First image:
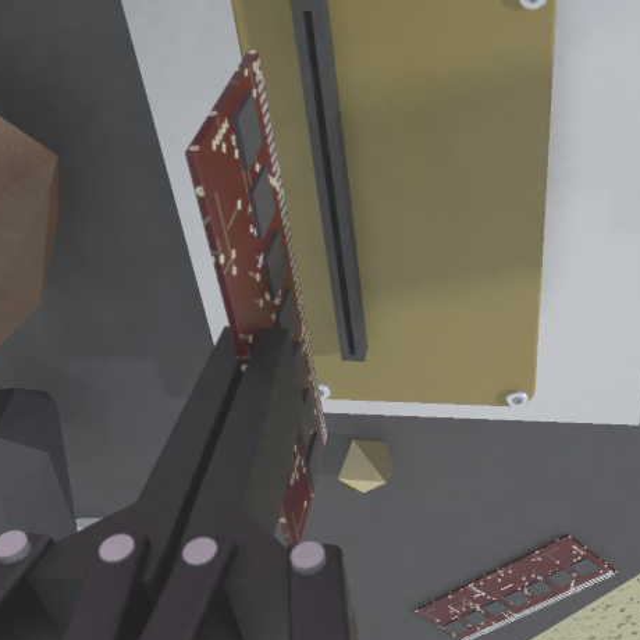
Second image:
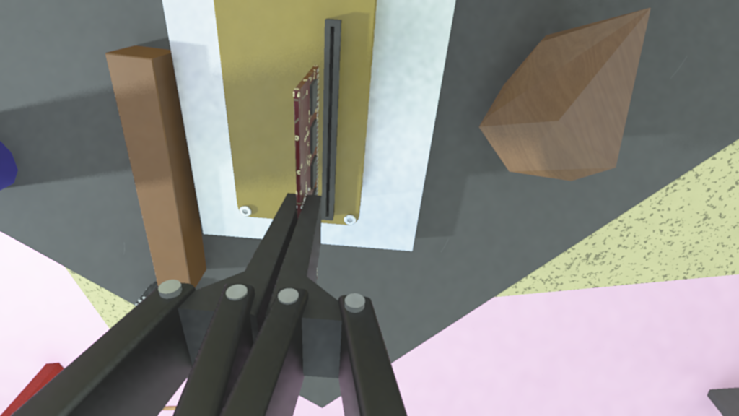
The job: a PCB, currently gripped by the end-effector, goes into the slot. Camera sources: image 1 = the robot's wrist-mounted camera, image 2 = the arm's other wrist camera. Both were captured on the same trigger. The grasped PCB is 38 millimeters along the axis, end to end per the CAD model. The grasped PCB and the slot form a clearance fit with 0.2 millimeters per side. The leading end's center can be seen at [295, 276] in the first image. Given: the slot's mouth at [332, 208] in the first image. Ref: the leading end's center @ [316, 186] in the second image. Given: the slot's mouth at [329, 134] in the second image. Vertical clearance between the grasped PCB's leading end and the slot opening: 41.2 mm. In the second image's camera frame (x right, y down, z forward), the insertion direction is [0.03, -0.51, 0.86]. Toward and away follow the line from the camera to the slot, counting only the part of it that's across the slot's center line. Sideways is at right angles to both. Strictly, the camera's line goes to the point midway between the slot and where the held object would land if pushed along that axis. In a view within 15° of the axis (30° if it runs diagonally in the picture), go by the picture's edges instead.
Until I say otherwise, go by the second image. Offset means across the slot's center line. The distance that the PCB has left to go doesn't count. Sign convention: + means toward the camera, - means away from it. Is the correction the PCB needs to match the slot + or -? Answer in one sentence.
The correction is +.
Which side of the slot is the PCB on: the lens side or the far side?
the far side
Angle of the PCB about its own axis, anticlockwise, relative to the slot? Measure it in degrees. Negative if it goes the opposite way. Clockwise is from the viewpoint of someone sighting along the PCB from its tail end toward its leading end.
0
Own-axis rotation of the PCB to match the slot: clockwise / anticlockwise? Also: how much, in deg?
0°
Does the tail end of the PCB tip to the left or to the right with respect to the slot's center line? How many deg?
0°
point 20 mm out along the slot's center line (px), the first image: [317, 253]
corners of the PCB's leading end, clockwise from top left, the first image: [251, 63], [260, 63], [326, 428], [320, 428]
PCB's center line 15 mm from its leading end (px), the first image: [279, 320]
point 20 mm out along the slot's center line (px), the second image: [324, 148]
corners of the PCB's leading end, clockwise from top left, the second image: [314, 72], [318, 72], [317, 271], [314, 271]
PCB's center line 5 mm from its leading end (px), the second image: [314, 192]
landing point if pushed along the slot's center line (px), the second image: [328, 150]
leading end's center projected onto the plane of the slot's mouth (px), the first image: [330, 178]
